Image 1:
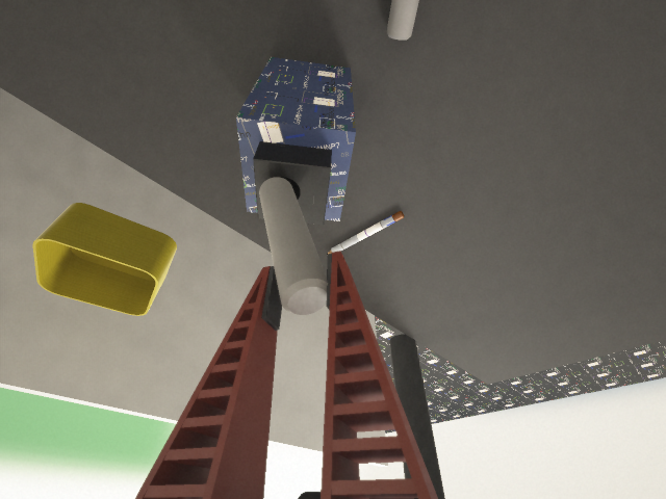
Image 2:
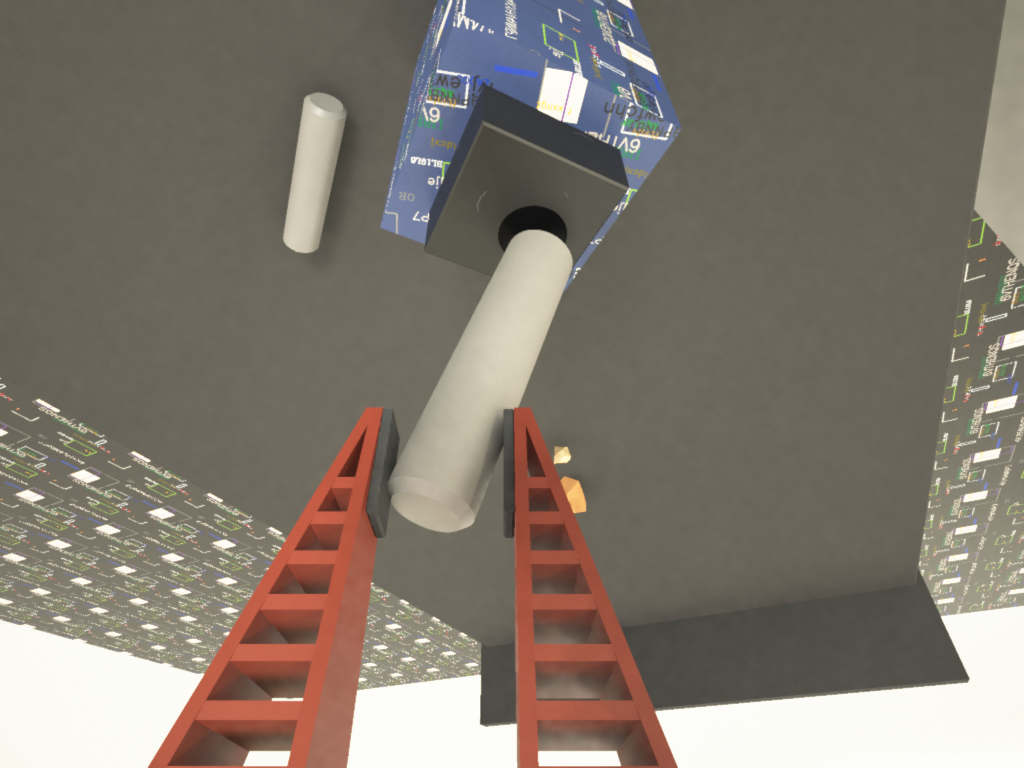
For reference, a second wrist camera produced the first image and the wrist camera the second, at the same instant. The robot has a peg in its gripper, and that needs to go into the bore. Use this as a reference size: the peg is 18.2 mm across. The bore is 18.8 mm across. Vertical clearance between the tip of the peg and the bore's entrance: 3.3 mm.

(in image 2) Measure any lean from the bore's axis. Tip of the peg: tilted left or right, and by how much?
Right by 18.1°
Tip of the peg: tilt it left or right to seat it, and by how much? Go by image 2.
Left by 18.1°
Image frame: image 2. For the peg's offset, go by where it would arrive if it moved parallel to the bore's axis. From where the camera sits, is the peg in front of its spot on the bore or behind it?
behind
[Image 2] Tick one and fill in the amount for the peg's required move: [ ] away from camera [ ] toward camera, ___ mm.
Toward camera, 3.7 mm
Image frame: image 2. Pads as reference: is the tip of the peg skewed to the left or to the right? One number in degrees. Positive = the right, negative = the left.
18.0
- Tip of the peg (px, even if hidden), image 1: [275, 190]
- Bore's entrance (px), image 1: [283, 191]
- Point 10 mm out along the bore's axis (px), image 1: [281, 202]
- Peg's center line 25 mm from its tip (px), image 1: [283, 215]
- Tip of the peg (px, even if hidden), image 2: [541, 254]
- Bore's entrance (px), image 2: [532, 235]
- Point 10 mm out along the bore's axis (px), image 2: [533, 259]
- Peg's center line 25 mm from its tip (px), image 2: [514, 315]
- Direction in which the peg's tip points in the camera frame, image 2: [0.31, -0.74, 0.59]
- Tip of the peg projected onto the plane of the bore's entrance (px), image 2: [541, 246]
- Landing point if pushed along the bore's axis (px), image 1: [276, 187]
